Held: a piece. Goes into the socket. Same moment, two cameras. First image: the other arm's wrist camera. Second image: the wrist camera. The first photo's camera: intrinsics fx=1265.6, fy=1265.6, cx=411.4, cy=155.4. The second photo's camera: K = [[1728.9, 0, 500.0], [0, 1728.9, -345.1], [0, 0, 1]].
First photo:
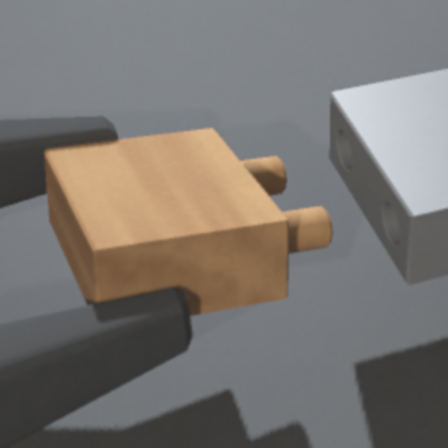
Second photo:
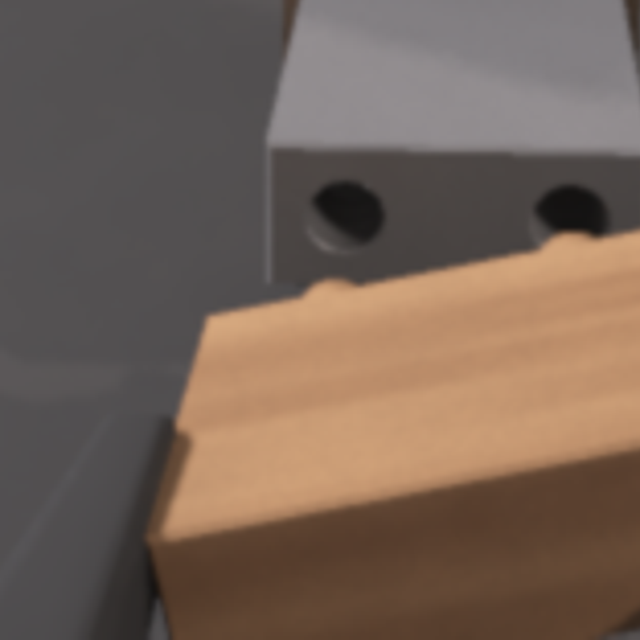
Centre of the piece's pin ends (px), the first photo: (303, 199)
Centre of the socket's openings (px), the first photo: (366, 185)
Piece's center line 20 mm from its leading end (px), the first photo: (175, 218)
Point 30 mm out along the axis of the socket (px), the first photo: (179, 228)
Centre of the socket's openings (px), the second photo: (457, 219)
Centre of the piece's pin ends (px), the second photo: (454, 289)
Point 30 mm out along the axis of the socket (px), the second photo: (451, 451)
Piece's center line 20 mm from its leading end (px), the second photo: (450, 430)
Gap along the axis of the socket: 0.0105 m
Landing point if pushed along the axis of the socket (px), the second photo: (455, 219)
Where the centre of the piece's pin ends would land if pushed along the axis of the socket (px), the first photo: (366, 185)

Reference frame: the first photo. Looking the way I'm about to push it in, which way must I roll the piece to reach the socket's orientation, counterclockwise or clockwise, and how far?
Clockwise, 13°.

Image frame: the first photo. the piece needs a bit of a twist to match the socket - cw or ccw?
cw

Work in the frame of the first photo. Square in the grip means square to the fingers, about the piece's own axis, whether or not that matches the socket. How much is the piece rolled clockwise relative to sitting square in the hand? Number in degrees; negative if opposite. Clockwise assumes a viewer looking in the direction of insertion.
-13

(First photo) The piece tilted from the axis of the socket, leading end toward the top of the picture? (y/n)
No

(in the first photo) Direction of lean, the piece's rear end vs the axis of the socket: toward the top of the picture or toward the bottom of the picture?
Up

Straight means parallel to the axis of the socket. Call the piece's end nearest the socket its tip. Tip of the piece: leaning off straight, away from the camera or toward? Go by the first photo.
Away

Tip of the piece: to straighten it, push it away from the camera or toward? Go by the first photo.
Toward

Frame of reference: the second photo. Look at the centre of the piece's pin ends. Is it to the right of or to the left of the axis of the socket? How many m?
0.0001 m left
